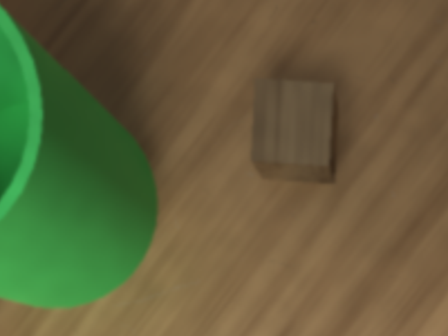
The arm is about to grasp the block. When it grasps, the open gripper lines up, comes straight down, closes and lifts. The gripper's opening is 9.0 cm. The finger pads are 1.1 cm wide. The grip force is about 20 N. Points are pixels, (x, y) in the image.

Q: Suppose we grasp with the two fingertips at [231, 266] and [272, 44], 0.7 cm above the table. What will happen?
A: It slips out as the fingers close.
